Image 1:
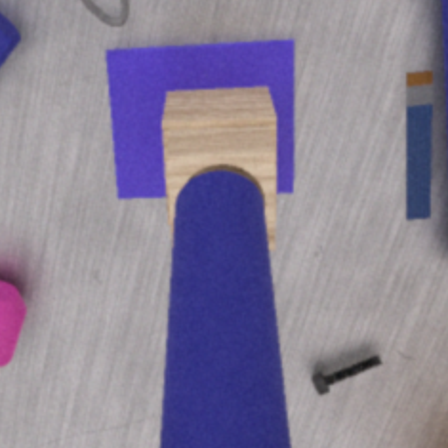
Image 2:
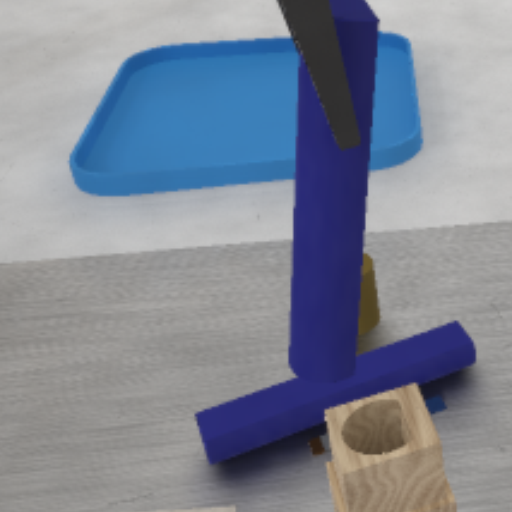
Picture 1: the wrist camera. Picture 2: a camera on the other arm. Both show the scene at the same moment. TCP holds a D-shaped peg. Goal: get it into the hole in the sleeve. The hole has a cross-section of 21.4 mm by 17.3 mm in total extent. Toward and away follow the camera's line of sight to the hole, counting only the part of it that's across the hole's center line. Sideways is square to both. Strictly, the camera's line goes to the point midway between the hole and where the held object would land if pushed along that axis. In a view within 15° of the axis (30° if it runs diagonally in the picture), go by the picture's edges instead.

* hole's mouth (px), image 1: [221, 204]
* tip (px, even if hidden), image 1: [219, 208]
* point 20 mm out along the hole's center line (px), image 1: [223, 239]
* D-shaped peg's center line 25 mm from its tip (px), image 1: [220, 282]
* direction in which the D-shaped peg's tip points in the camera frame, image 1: [0.09, -0.53, 0.84]
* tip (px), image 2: [327, 360]
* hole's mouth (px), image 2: [381, 425]
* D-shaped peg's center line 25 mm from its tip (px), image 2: [331, 279]
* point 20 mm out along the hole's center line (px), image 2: [374, 370]
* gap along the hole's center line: 28 mm
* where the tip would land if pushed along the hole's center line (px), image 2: [340, 440]
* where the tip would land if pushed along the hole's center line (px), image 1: [217, 161]
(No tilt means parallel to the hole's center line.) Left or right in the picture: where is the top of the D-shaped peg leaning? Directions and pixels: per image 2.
Right
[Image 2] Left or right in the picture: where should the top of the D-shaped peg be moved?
Left
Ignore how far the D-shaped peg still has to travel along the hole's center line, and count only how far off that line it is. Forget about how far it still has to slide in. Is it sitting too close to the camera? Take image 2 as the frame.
Yes
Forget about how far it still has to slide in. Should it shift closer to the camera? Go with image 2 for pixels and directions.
No
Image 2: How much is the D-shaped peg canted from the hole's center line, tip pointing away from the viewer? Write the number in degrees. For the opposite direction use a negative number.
-0.6
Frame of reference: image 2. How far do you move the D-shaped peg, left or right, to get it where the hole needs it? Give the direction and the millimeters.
11 mm right
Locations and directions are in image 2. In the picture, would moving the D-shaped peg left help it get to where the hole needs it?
No
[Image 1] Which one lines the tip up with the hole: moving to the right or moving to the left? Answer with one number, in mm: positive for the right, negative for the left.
1
